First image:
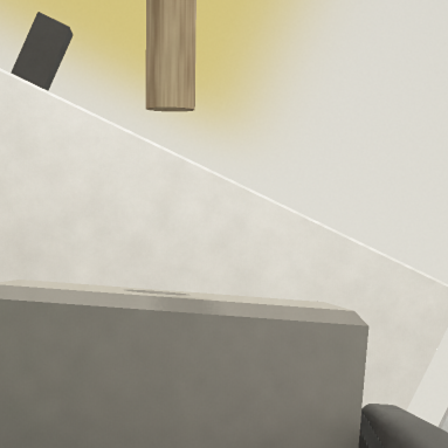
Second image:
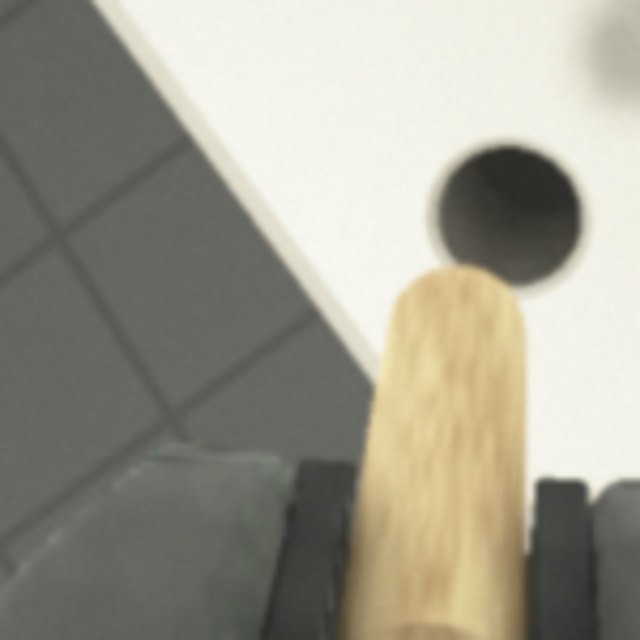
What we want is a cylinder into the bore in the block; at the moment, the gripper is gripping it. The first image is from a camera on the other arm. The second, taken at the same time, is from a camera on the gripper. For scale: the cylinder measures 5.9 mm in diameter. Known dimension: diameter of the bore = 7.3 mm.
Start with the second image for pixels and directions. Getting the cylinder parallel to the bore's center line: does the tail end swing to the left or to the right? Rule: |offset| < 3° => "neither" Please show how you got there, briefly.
Tip at (456,333)
30 mm back along its center line: (437,571)
If it were straight, that would be at (350,563)
The difference has a component of 85.8 px to the right
At about 29.94 px/mm, that's 85.8 / 29.94 = 2.9 mm
Its tail end leans asin(2.9 / 30) = 6° that way, so its tip points to the left
So: left
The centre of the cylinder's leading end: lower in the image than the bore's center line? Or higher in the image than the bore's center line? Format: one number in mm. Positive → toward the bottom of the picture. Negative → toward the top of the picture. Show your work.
Tip at (456,333), bore at (508,219)
Gap along the axis ≈ 22.1 mm
Pushed straight in, it lands at (508,219)
Its miss has a component of 0.2 px toward the top of the picture
Scale that way ≈ 19.87 px/mm
Offset = 0.2 / 19.87 = 0.0 mm
So: 0.0
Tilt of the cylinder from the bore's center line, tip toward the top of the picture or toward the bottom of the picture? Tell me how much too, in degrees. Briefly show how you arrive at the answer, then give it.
Tip at (456,333)
30 mm back along its center line: (437,571)
If it were straight, that would be at (350,563)
The difference has a component of 7.3 px toward the bottom of the picture
At about 28.83 px/mm, that's 7.3 / 28.83 = 0.3 mm
Its tail end leans asin(0.3 / 30) = 1° that way, so its tip points toward the top of the picture
So: up, 1°
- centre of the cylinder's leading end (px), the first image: (170,109)
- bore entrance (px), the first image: (156,292)
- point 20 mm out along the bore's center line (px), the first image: (168,126)
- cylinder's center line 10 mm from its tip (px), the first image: (171,23)
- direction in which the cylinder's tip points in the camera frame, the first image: [-0.02, 0.99, 0.14]
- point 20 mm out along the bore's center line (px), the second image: (462,321)
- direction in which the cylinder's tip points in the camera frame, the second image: [-0.03, -0.19, 0.98]
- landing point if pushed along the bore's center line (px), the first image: (157,292)
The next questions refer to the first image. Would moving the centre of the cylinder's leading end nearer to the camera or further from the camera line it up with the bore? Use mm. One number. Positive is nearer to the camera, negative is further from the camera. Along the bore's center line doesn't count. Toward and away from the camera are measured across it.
0.0
